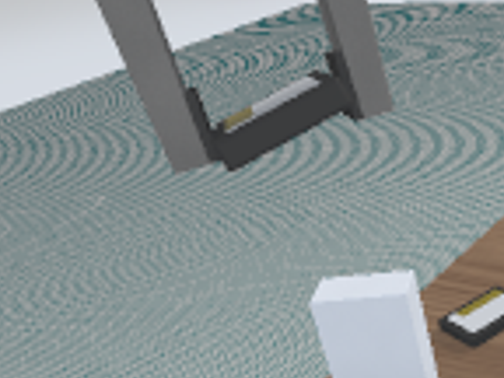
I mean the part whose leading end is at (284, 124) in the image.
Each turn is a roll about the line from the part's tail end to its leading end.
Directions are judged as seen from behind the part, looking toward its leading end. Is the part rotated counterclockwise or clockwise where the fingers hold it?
clockwise
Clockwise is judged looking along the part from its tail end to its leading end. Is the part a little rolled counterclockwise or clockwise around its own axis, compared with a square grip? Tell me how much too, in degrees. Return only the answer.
clockwise, 13 deg
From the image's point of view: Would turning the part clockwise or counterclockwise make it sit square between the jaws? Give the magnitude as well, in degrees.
clockwise, 13 deg
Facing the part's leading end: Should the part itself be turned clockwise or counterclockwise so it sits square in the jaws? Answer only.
clockwise
